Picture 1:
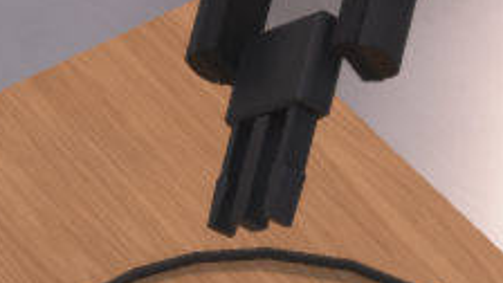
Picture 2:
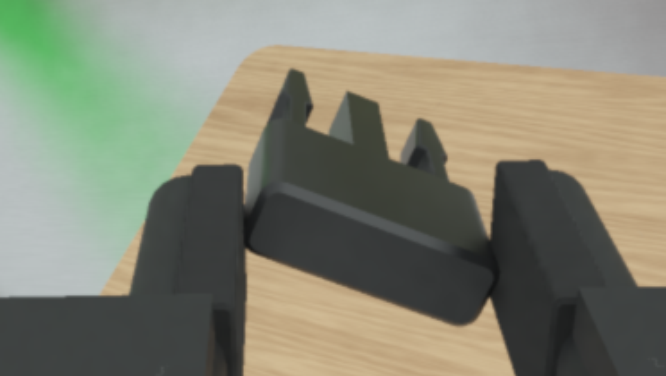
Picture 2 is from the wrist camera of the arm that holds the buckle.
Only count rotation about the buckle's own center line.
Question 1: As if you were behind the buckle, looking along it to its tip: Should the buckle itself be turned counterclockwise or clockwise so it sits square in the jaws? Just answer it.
counterclockwise
